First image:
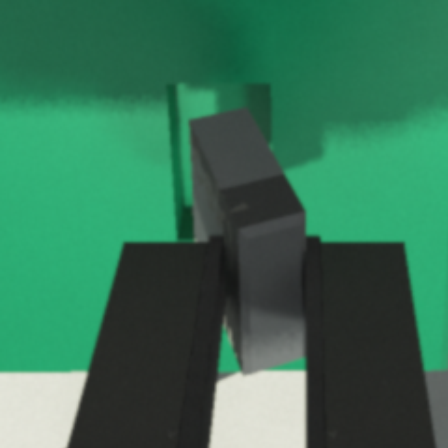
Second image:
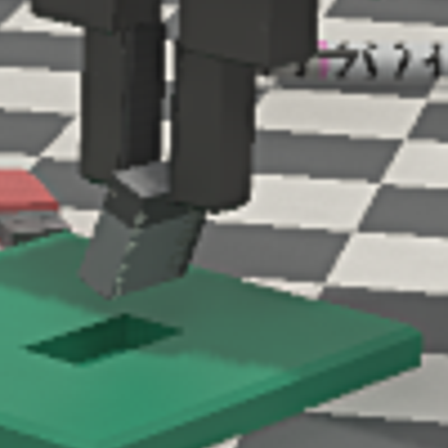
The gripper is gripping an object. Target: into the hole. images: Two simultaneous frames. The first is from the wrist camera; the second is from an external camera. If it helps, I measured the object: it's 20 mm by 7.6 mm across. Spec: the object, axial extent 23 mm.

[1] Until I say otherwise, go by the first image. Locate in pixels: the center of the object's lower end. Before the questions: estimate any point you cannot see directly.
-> [218, 175]
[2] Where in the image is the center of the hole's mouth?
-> [222, 165]
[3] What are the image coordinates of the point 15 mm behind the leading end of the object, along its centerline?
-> [254, 253]
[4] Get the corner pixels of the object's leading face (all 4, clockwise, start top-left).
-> [193, 120], [238, 110], [242, 227], [199, 238]
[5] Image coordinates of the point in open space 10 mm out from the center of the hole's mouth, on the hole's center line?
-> [215, 213]
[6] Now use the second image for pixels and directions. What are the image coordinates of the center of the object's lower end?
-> [130, 279]
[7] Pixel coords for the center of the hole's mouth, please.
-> [104, 339]
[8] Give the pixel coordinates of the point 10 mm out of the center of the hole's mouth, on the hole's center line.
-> [105, 284]
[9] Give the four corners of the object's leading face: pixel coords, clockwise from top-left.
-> [82, 281], [153, 259], [177, 278], [106, 300]
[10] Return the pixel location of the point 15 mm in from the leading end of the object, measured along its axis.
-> [156, 208]
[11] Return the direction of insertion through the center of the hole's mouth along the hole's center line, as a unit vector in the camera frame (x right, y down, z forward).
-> [-0.06, 0.95, 0.29]
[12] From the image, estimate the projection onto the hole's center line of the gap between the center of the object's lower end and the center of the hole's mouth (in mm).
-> 9.7
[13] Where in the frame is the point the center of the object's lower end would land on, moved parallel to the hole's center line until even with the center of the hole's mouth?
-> [129, 333]
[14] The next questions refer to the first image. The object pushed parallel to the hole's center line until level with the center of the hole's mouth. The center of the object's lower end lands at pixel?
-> [225, 131]
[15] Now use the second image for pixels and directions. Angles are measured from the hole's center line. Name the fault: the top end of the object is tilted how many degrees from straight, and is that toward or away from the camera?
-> 14 degrees toward the camera
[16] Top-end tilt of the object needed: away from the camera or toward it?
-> The top end needs tilting 14° away from the camera.
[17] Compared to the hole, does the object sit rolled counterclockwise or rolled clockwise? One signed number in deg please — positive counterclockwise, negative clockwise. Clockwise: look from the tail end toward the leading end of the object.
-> 0
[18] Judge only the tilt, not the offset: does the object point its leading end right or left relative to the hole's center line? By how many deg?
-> 16 degrees left
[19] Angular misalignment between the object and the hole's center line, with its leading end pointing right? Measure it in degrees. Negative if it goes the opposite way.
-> -16
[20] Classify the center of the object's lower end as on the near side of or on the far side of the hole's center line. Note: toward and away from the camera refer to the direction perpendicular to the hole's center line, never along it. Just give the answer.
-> Far side
